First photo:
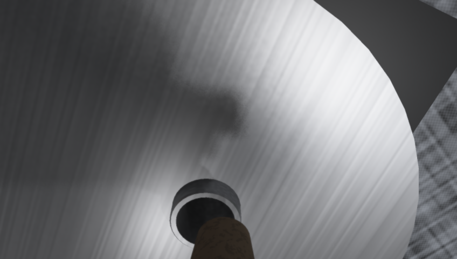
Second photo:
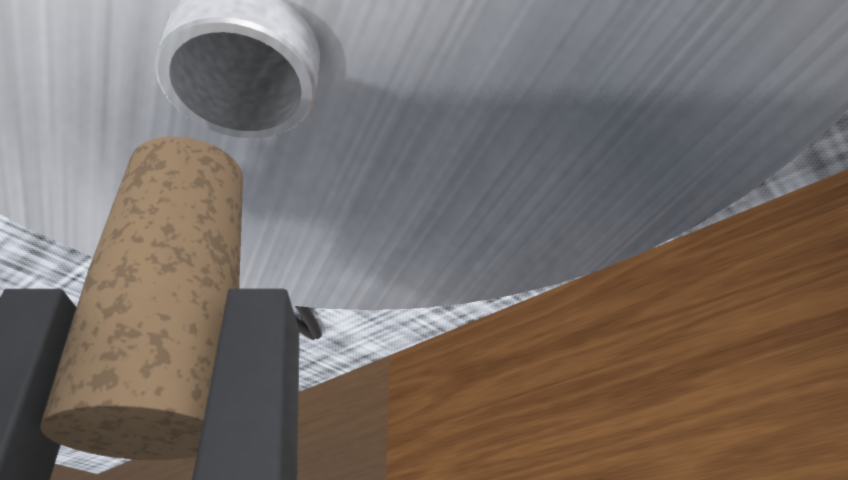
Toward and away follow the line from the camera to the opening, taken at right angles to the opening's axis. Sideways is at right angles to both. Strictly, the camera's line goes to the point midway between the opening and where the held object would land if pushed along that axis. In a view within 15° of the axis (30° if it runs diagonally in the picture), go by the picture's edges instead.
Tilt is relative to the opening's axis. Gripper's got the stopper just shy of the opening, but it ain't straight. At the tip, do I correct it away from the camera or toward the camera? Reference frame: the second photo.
Away
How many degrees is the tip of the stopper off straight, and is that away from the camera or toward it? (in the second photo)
2°, toward the camera
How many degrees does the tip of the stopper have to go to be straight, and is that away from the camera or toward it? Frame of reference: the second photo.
2°, away from the camera
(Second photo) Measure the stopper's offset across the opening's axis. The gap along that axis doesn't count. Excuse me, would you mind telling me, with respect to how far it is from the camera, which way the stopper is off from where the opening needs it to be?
Too far from the camera
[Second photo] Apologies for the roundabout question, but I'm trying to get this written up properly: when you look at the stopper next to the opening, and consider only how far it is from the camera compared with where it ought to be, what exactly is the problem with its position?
It's too far from the camera
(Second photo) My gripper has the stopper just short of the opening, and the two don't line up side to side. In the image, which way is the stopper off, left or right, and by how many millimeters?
Left, 3.1 mm
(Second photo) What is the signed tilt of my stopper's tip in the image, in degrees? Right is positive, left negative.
-3°
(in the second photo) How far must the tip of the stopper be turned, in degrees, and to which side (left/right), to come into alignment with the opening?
3 degrees, right
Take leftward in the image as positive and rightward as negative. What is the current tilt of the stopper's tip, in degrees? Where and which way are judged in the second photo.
3°
